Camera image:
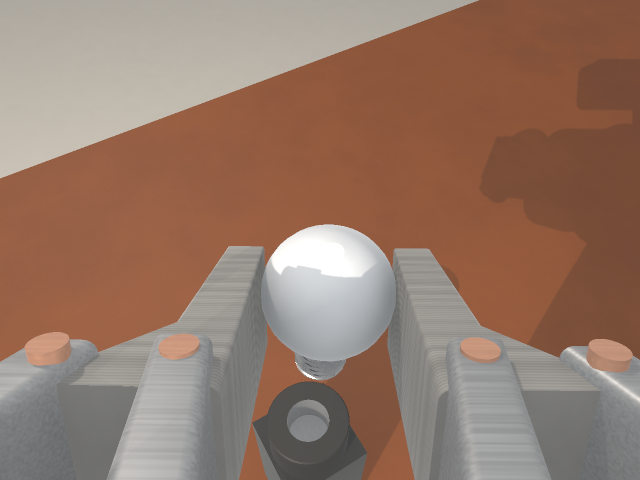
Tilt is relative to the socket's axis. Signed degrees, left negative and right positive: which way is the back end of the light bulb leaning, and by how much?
+3°

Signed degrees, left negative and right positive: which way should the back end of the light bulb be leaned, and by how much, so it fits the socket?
-3°

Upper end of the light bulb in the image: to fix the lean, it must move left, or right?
left

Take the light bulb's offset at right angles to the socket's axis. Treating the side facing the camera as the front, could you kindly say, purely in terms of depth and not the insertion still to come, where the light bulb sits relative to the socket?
In front of it

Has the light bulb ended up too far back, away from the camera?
No

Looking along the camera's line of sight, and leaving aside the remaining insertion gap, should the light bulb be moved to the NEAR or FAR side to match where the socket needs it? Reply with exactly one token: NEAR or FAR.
FAR

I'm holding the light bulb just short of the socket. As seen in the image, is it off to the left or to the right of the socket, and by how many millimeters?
To the right, 3.2 mm

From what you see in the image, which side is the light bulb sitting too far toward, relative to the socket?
The right

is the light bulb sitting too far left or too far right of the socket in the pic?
too far right
